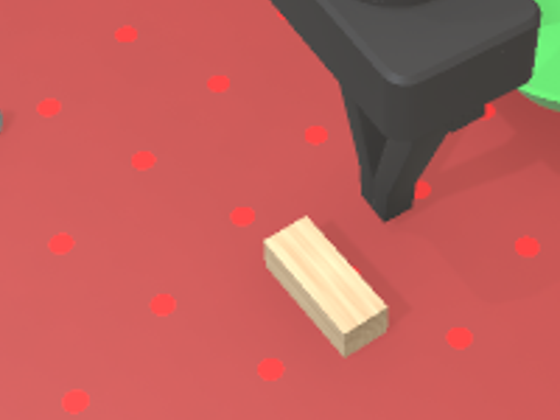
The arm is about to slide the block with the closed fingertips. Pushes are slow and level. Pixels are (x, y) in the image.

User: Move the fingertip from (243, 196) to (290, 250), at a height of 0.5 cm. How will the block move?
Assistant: It slides along with almost no turn.
